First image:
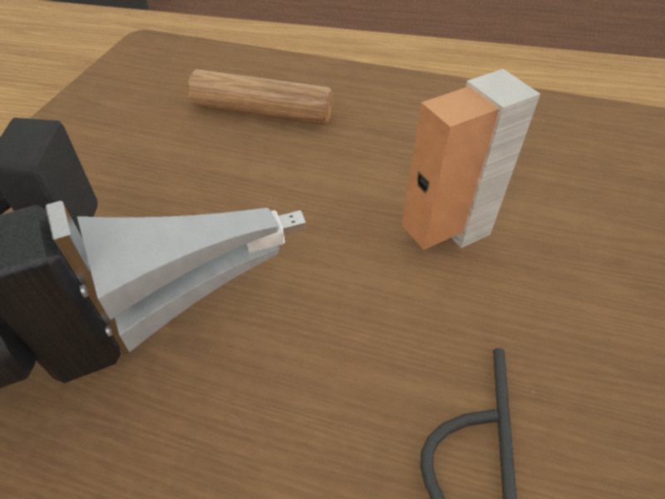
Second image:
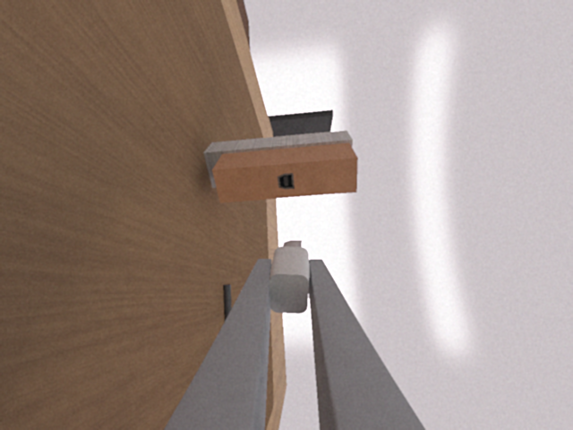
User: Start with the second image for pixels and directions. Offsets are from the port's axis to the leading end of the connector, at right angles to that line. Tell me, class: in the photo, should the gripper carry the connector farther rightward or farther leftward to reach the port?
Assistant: It should carry it farther leftward.
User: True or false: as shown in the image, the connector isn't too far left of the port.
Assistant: True
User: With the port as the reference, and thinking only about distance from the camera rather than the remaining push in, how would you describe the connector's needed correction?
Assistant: Further from the camera
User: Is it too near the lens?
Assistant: Yes
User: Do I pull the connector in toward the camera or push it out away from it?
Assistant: Push it out away from the camera, 2.7 mm.
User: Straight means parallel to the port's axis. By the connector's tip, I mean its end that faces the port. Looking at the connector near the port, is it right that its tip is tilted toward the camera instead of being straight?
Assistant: No
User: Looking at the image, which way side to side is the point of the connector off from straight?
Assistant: Right
